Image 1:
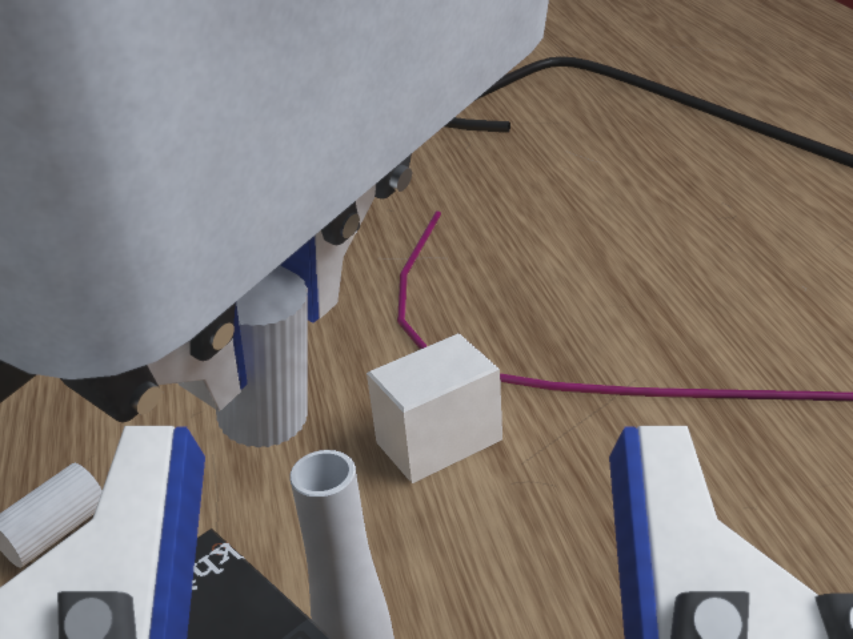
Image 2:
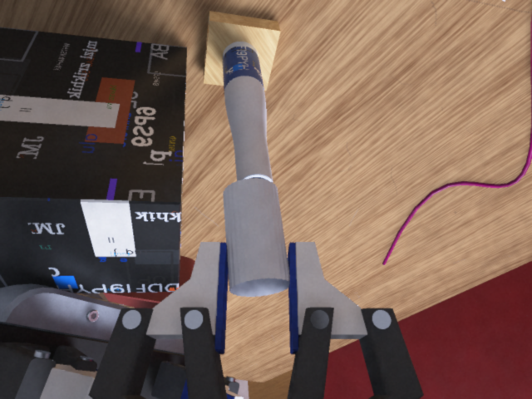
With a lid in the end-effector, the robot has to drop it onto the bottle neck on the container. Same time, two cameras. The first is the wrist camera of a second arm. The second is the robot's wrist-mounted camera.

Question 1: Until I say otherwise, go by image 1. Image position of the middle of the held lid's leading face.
(262, 413)
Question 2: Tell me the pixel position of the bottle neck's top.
(322, 472)
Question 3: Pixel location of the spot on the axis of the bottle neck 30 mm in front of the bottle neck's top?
(298, 347)
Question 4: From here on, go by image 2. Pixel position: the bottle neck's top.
(255, 186)
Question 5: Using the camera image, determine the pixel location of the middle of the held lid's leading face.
(250, 192)
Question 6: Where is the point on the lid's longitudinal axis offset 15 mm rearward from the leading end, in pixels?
(255, 237)
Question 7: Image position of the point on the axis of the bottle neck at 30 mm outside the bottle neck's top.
(264, 262)
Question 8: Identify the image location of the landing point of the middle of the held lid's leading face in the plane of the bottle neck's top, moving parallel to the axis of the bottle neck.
(247, 165)
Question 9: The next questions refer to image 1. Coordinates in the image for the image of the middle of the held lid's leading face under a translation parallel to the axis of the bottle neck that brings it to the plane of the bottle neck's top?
(272, 458)
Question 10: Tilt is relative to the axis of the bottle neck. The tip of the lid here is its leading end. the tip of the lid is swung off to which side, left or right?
left
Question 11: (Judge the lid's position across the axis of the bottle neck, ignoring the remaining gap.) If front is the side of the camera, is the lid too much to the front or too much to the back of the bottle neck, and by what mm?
Too much to the back, 6.9 mm.
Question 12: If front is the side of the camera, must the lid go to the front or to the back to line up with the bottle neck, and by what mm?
To the front, 6.9 mm.
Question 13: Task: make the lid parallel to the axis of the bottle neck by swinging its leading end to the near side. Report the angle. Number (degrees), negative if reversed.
8
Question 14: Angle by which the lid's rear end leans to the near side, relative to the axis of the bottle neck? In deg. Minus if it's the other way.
8
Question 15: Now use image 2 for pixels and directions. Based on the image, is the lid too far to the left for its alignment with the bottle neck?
Yes
